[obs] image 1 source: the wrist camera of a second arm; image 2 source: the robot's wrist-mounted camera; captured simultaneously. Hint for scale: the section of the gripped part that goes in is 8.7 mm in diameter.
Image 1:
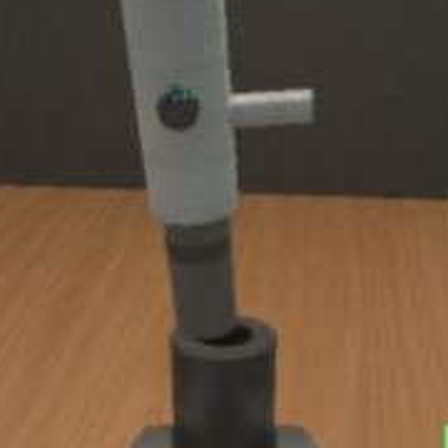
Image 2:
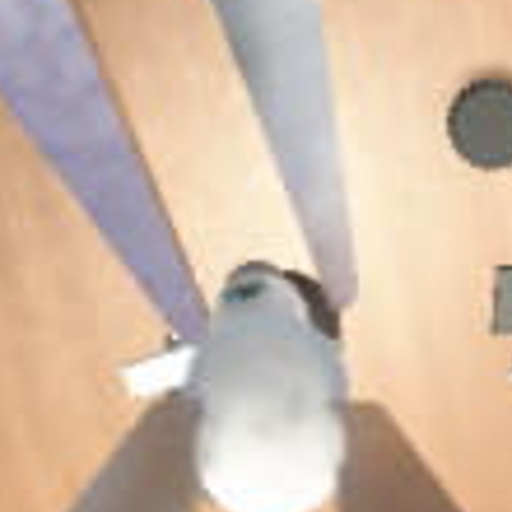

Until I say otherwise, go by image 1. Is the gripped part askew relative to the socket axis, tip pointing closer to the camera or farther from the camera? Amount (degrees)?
8 degrees farther

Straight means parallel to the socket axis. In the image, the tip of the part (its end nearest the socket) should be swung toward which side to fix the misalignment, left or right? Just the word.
left

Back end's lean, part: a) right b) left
b

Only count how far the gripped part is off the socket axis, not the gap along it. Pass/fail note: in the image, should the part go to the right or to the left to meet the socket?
To the right

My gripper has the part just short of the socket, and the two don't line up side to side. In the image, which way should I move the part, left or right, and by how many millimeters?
Right, 2.4 mm

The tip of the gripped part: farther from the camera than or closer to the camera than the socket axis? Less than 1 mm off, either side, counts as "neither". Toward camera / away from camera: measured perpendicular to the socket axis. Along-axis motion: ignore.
Closer

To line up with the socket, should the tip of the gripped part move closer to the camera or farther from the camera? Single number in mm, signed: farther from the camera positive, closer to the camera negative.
15.9
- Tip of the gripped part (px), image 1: [207, 323]
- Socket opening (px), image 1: [223, 334]
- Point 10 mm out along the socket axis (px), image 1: [222, 275]
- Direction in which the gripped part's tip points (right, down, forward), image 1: [0.08, 0.78, 0.63]
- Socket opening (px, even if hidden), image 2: [282, 384]
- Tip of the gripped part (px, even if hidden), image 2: [256, 294]
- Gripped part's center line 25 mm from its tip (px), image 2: [260, 333]
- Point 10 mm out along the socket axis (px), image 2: [283, 413]
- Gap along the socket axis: 8.7 mm
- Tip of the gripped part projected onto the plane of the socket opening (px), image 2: [257, 273]
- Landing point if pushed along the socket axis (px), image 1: [208, 378]

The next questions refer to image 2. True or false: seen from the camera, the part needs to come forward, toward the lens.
False

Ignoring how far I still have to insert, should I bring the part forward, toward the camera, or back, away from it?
I should bring it back.

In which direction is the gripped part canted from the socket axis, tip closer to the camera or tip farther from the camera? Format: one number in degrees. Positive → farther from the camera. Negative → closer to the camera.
9
